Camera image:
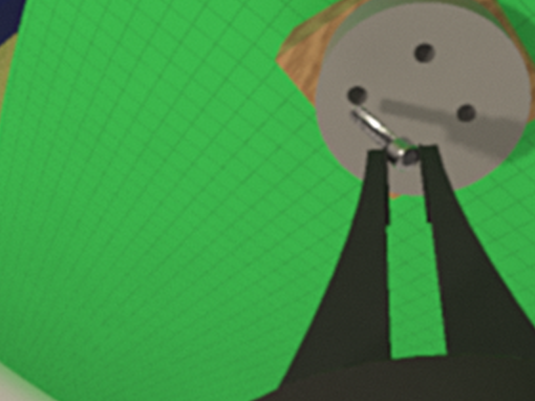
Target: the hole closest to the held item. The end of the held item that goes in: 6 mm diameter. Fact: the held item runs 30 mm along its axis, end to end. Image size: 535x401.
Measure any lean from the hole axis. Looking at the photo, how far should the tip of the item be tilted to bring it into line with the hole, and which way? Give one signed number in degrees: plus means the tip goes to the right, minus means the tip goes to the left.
32°
